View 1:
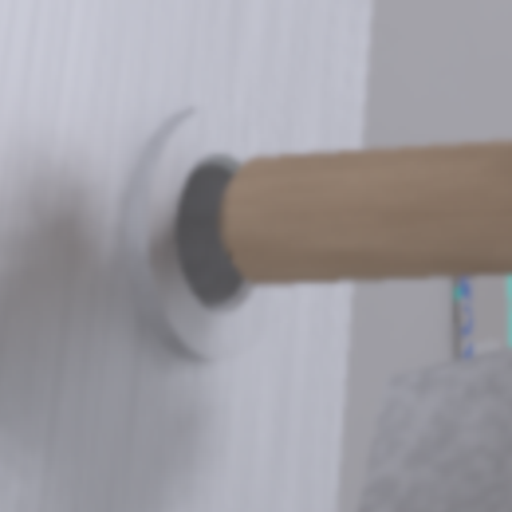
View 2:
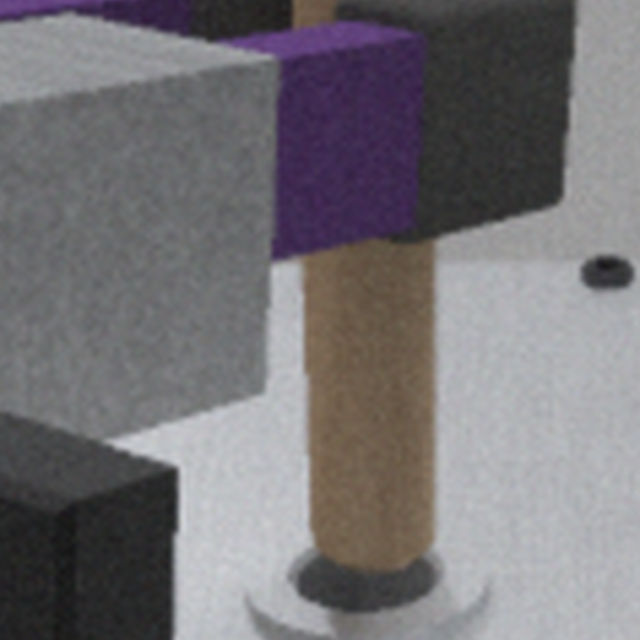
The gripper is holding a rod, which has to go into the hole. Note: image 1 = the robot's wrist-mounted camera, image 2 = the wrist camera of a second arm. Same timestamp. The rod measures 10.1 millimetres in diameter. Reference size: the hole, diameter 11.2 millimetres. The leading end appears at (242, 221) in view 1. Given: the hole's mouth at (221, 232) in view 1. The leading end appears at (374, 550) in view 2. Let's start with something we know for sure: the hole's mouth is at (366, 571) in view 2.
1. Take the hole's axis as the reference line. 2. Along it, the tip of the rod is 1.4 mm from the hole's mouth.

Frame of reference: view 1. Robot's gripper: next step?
Shift the rod 1 mm down in the image and 1 mm toward the camera. Then push it straight in.
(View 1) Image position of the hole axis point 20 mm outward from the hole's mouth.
(450, 213)
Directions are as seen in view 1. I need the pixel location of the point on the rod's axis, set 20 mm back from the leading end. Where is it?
(473, 208)
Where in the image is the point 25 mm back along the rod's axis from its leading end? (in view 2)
(368, 267)
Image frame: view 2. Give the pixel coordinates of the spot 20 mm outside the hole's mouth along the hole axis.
(354, 346)
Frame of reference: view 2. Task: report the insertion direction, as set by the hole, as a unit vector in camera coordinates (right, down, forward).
[0.02, 0.85, 0.53]
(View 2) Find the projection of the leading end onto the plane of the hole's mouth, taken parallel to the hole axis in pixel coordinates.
(375, 565)
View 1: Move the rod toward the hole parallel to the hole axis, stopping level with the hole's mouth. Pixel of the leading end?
(227, 222)
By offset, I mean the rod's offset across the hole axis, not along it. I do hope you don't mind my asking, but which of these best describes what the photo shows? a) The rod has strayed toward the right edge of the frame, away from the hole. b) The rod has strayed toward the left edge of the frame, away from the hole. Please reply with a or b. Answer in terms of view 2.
a
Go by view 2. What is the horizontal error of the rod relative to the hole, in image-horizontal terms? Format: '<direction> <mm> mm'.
right 1 mm
